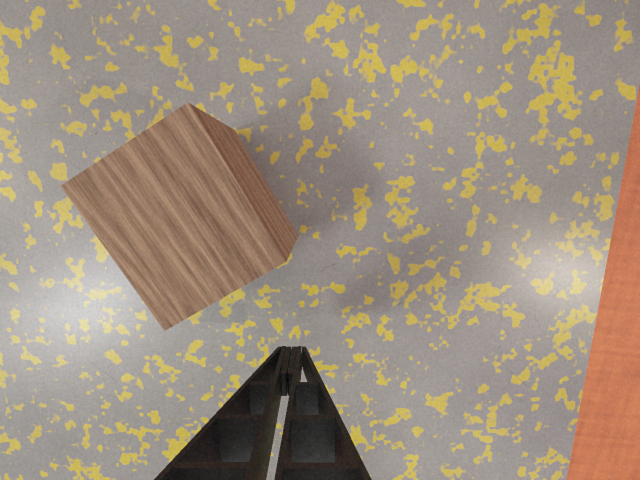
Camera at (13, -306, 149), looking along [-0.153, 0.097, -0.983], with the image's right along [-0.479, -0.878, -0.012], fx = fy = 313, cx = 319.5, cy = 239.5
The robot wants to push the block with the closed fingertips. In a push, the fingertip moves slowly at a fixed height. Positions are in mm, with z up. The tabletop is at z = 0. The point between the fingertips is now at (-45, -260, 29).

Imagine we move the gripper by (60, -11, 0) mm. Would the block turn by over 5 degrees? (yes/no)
yes

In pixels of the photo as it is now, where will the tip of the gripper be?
(239, 220)

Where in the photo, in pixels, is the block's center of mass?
(204, 216)

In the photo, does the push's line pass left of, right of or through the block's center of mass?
Right of it

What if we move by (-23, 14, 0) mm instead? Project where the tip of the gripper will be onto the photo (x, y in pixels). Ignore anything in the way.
(288, 413)

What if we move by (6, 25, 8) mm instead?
(228, 384)

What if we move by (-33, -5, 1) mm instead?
(339, 415)

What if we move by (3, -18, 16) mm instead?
(327, 352)
